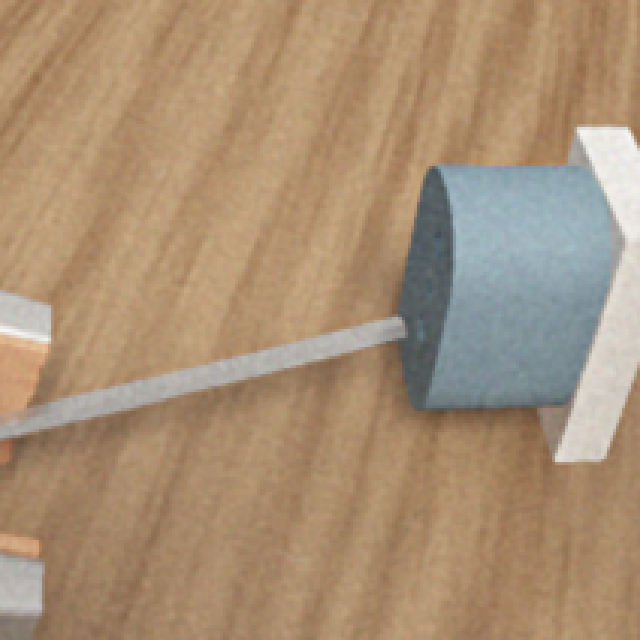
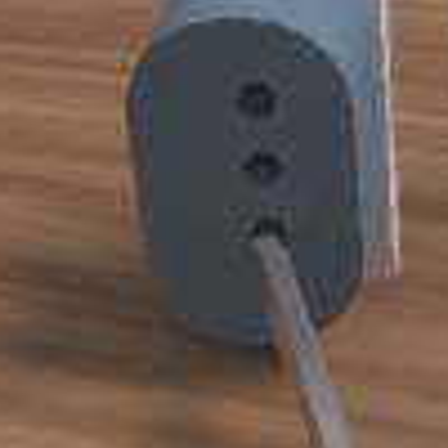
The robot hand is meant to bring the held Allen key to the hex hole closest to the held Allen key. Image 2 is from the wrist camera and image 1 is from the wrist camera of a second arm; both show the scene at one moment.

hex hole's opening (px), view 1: x=420, y=328
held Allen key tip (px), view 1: x=401, y=327
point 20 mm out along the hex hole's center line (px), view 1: x=278, y=329
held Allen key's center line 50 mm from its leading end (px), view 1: x=51, y=415
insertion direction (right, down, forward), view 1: [0.98, 0.02, 0.19]
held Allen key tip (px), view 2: x=265, y=248
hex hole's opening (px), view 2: x=269, y=235
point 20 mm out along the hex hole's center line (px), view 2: x=241, y=343
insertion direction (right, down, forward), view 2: [0.00, -0.63, 0.77]
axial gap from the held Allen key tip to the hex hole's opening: 2.8 mm
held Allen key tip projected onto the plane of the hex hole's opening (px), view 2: x=269, y=234
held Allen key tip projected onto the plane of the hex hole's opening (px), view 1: x=420, y=327
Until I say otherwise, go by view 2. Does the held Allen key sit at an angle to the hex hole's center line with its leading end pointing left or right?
left
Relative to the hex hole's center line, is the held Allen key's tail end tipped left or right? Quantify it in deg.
right, 17°
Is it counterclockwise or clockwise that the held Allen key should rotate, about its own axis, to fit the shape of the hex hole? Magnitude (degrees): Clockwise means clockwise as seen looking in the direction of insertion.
Unclear from this view: somewhere between 12° clockwise and 22° counterclockwise. I'd look again from closer, or from another side.
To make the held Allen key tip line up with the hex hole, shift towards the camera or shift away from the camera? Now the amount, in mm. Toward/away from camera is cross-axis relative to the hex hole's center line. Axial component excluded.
away, 0.1 mm
